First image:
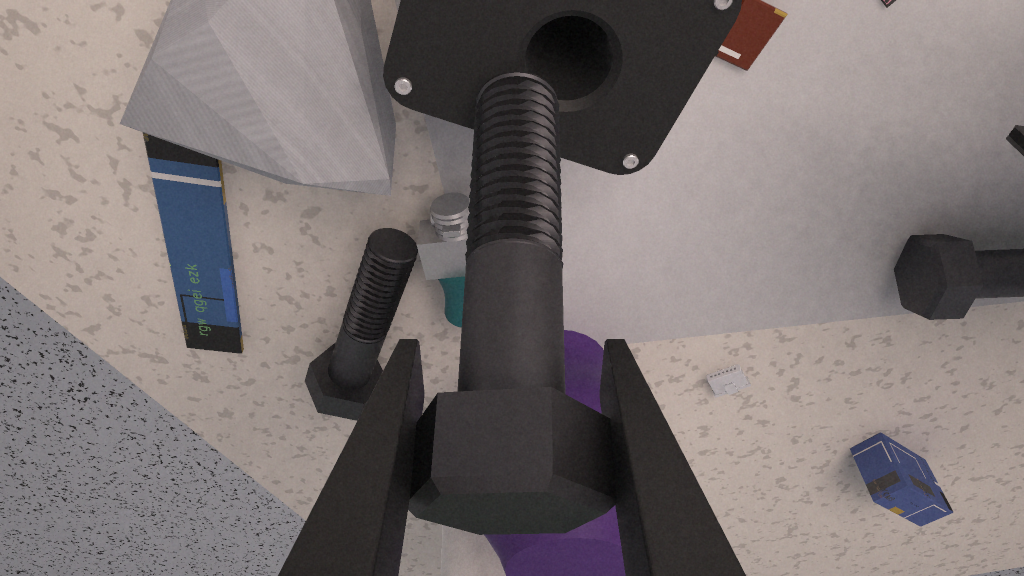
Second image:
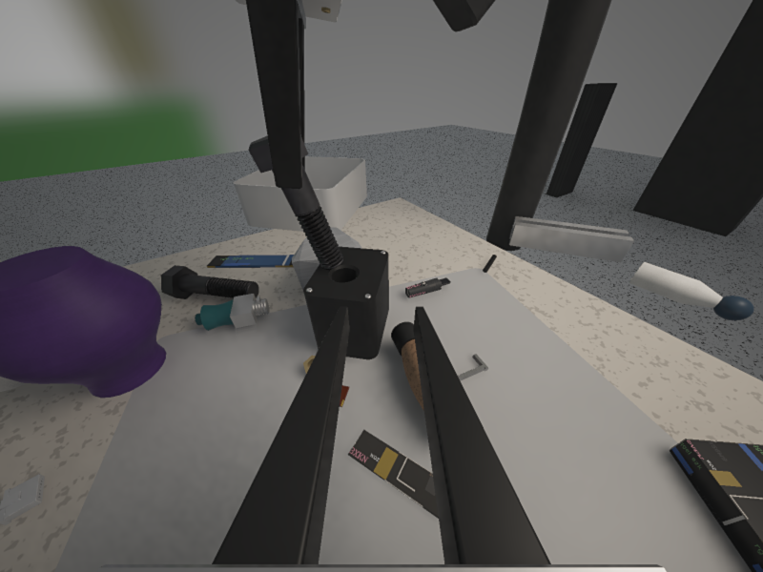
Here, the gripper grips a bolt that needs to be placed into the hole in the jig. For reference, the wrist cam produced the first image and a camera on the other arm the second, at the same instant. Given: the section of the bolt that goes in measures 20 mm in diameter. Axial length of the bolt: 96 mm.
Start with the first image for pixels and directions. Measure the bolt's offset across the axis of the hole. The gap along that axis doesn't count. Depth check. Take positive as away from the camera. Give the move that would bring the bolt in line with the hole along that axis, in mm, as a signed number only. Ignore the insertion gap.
-6.2
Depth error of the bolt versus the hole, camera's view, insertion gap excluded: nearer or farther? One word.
farther
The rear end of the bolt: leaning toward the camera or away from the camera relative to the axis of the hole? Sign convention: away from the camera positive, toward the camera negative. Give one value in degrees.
+15
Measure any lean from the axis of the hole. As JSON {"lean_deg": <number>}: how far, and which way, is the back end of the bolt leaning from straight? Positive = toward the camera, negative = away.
{"lean_deg": -15}
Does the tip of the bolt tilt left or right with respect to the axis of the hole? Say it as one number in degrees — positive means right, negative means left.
+4
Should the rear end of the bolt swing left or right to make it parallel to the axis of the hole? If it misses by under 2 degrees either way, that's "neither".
right
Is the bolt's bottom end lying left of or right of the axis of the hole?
left
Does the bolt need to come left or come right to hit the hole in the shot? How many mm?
Right, 13.1 mm
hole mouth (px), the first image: [569, 63]
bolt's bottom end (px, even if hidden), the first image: [517, 101]
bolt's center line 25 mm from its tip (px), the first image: [515, 182]
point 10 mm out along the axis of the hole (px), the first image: [572, 83]
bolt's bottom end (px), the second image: [332, 262]
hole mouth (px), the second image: [344, 273]
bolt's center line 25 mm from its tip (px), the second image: [320, 236]
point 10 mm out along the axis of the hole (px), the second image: [342, 262]
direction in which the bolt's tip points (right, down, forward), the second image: [0.28, 0.75, 0.60]
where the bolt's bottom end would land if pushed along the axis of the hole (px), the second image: [333, 265]
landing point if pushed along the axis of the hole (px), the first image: [517, 95]
